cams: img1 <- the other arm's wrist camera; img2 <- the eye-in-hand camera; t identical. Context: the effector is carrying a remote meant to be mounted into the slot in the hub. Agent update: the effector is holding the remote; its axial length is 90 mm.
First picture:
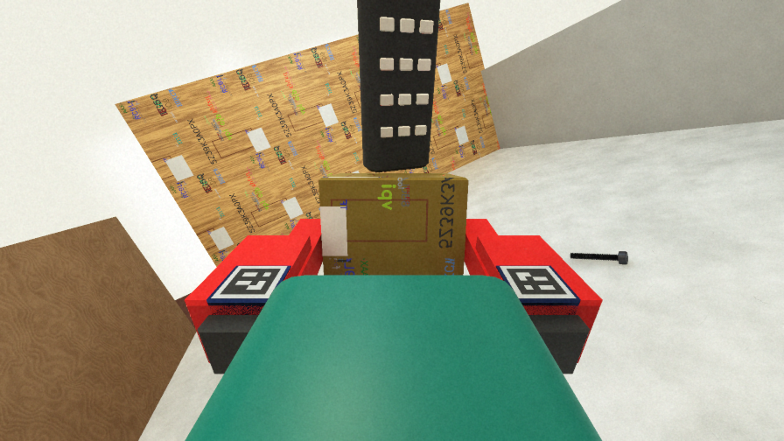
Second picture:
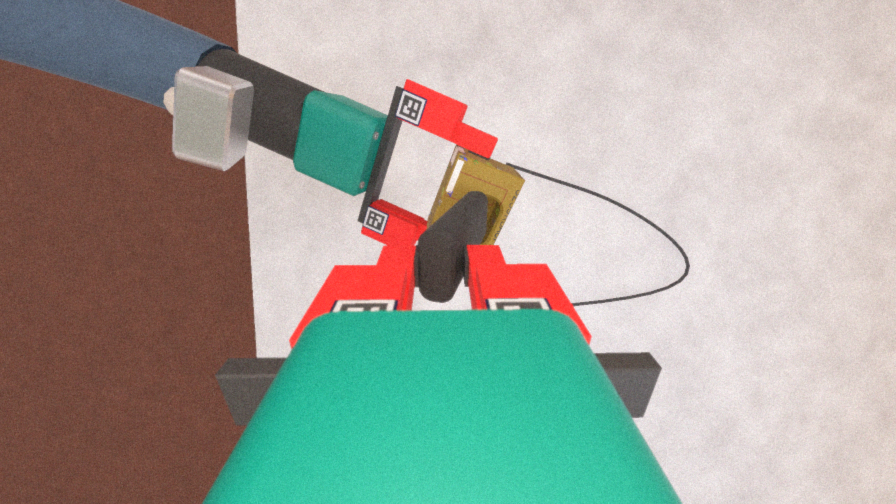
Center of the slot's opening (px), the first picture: (405,174)
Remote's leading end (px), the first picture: (396,166)
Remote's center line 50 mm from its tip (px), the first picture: (398,37)
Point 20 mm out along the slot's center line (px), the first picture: (406,131)
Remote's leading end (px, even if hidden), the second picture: (475,214)
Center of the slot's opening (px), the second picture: (480,222)
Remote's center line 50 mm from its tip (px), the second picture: (458,238)
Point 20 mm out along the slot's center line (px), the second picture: (484,234)
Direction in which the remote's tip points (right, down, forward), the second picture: [0.24, -0.35, 0.91]
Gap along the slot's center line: 0.40 cm
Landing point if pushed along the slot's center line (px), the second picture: (474,212)
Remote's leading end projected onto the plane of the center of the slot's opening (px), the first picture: (396,174)

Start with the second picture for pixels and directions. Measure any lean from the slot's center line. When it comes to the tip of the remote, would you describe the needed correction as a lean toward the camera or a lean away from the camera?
Toward

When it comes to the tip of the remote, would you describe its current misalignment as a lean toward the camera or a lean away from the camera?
Away

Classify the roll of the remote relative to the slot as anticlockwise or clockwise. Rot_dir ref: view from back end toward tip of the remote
Anticlockwise

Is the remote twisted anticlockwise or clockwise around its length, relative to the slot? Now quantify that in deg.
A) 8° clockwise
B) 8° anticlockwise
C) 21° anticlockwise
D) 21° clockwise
C

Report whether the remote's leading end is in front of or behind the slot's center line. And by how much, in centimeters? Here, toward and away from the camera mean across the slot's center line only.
In front, 0.75 cm

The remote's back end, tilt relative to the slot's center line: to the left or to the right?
Left

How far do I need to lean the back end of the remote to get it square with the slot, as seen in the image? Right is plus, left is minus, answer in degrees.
13°

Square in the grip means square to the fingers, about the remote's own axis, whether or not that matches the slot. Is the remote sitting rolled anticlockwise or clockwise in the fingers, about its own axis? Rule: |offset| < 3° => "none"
none
